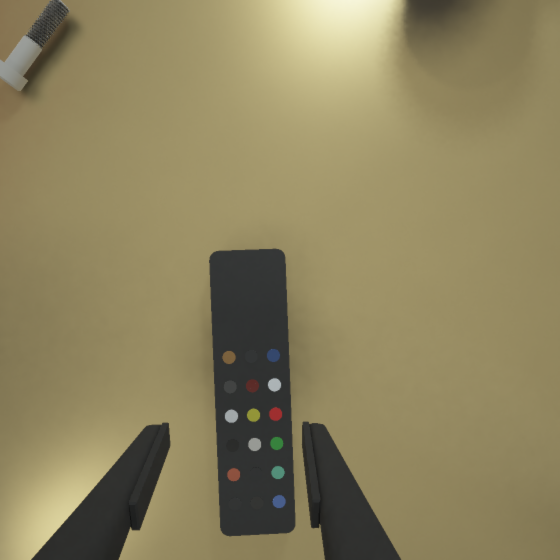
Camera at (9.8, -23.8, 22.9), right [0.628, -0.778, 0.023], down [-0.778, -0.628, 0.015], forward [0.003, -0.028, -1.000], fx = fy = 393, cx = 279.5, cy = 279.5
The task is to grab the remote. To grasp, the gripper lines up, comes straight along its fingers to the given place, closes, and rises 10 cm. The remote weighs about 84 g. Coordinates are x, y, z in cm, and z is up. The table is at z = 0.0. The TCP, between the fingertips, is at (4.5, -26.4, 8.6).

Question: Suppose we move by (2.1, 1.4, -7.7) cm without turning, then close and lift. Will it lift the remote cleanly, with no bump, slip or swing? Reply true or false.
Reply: true
